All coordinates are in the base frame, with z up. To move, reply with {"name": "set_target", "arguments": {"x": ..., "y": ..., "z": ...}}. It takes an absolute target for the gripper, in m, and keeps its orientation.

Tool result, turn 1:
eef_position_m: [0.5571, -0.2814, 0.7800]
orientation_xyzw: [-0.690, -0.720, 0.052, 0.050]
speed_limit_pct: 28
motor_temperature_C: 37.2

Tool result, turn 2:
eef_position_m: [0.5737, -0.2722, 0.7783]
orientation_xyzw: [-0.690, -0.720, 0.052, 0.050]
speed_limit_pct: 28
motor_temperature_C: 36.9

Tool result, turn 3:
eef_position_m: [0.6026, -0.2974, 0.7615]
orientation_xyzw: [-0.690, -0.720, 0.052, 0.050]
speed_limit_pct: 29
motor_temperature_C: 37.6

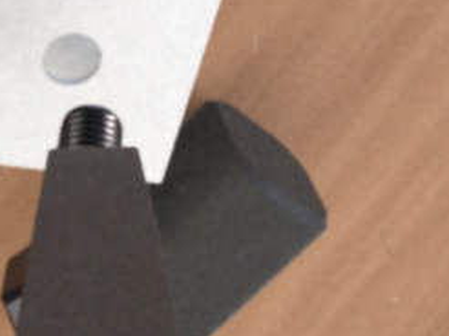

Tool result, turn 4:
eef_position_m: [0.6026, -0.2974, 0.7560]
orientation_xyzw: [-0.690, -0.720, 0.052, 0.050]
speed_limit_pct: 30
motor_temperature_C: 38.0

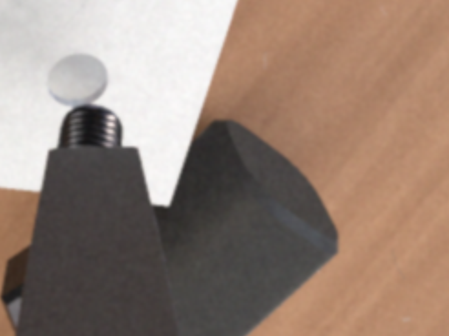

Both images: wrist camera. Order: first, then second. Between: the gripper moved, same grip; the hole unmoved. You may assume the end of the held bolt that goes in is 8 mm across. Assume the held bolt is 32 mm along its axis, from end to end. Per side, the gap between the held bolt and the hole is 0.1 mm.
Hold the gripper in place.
{"name": "set_target", "arguments": {"x": 0.6026, "y": -0.2974, "z": 0.7560}}
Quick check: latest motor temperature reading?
38.0 C
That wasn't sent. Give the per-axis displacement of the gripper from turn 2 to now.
[0.0289, -0.0252, -0.0223]
